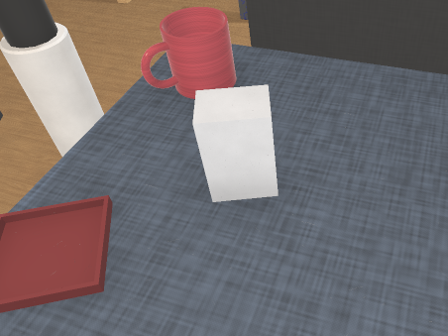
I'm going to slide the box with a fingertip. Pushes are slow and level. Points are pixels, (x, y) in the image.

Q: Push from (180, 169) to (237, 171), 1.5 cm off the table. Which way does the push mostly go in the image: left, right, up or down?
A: right

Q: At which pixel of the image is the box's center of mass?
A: (239, 145)

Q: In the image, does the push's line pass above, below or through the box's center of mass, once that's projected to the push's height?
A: Through it

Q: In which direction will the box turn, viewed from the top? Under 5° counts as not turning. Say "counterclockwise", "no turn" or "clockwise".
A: no turn
